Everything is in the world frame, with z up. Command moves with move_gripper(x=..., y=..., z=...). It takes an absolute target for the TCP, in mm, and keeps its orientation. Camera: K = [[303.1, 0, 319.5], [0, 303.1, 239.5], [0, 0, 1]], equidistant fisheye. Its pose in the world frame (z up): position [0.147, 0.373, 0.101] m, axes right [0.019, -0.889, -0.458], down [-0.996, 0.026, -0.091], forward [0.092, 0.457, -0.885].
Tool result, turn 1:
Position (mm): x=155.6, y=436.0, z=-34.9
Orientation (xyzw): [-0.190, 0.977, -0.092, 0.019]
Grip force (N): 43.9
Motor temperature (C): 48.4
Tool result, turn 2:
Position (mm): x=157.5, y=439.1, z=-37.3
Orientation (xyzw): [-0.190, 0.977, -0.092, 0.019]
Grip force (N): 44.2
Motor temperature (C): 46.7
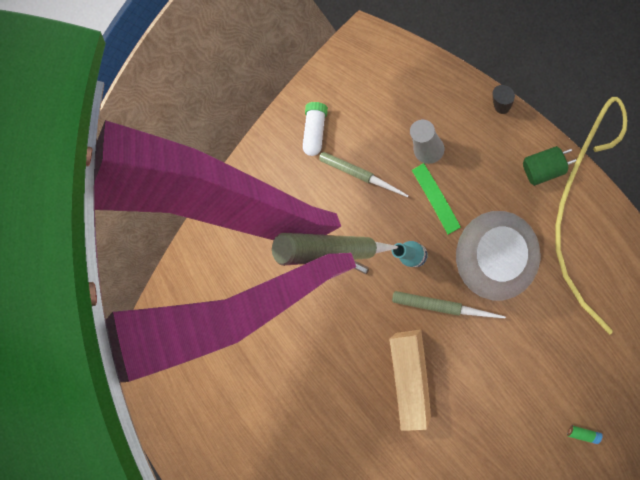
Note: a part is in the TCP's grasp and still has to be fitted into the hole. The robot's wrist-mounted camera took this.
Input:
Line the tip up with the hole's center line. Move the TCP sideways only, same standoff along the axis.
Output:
move_gripper(x=156.2, y=442.2, z=-37.3)
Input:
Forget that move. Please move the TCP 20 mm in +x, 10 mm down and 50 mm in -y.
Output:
move_gripper(x=177.5, y=389.1, z=-47.3)
